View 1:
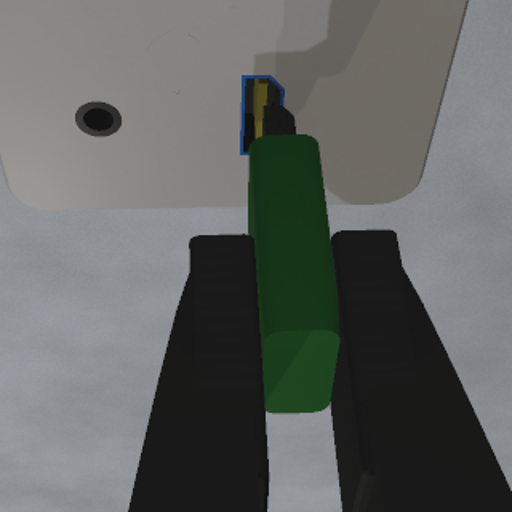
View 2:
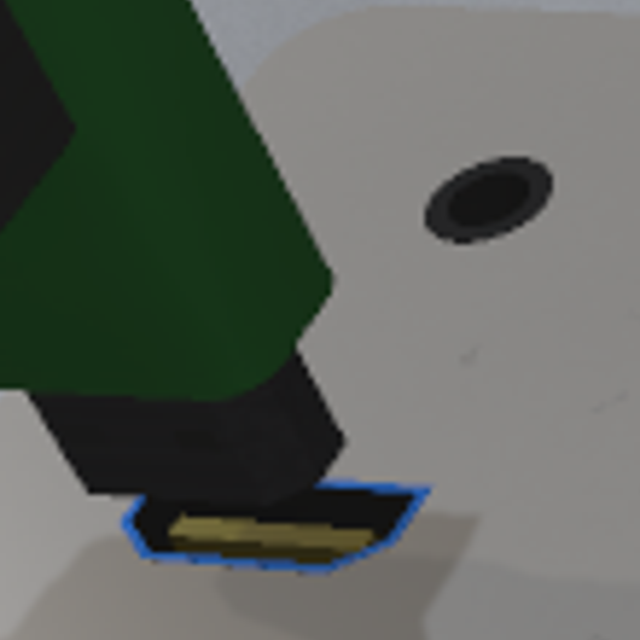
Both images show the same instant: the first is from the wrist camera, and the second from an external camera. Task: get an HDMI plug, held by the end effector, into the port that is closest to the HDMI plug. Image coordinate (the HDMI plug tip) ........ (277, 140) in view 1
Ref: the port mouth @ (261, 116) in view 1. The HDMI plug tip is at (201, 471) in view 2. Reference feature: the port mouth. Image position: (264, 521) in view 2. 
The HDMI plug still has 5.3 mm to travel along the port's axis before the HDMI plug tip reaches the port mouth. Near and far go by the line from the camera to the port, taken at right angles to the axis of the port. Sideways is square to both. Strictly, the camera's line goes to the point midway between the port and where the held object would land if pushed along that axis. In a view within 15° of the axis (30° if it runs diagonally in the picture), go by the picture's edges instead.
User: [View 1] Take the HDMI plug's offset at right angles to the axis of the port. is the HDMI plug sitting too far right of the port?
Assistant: yes
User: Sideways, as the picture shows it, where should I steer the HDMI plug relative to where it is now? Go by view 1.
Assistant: Further left
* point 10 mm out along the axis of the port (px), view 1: (265, 164)
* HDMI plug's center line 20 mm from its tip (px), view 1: (286, 245)
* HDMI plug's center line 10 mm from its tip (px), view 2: (111, 314)
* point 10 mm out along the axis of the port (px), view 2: (178, 370)
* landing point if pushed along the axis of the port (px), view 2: (246, 550)
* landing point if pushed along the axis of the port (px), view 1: (275, 115)
